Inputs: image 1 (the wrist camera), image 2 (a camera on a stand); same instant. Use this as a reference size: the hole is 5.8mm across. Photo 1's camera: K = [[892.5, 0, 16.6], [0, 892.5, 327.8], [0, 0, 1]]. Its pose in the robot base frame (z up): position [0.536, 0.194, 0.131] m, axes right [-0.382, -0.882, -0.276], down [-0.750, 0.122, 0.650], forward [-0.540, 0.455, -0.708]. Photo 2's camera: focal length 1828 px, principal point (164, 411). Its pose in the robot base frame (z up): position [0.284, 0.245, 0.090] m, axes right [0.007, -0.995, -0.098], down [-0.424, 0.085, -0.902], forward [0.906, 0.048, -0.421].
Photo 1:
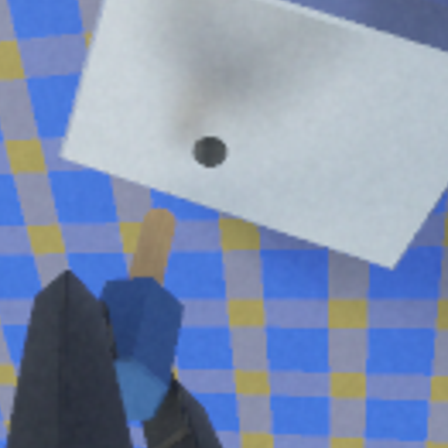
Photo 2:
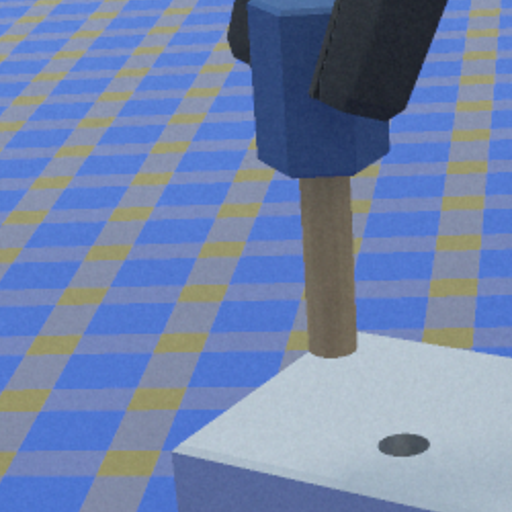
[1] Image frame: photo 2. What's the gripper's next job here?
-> Move the gripped peg 7.0 mm to the right and 3.4 mm away from the viewer. Then slide it straight in.

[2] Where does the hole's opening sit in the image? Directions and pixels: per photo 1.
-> (210, 152)

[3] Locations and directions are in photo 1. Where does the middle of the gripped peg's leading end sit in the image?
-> (159, 221)

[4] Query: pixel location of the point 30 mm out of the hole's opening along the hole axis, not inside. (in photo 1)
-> (183, 260)

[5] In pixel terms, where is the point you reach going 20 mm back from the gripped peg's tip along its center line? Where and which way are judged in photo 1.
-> (139, 302)

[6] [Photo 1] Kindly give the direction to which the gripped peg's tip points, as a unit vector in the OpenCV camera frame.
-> [0.26, -0.67, 0.70]

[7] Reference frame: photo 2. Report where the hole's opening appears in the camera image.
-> (403, 445)

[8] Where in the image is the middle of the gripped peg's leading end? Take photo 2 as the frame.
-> (333, 347)

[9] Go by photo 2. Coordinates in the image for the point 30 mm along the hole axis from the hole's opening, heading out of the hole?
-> (391, 186)

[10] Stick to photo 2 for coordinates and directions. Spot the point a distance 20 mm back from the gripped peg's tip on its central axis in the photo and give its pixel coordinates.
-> (324, 168)

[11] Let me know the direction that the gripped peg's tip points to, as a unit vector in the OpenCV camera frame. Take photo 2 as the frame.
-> [0.09, 0.89, 0.45]

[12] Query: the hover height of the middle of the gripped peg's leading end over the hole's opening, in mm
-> 13.7

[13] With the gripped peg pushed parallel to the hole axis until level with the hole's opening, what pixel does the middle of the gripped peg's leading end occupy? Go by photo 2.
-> (340, 462)

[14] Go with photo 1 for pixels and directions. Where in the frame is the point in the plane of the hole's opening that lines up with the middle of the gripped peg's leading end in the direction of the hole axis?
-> (172, 175)

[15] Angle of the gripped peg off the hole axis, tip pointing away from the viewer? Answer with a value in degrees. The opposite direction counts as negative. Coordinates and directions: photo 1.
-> -1

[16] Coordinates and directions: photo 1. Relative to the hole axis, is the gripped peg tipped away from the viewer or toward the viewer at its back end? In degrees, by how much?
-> 1 deg away

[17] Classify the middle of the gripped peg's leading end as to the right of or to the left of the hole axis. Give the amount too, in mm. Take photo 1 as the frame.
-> 4.9 mm left

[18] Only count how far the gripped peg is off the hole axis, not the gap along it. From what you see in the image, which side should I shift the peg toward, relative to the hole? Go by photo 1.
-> The right
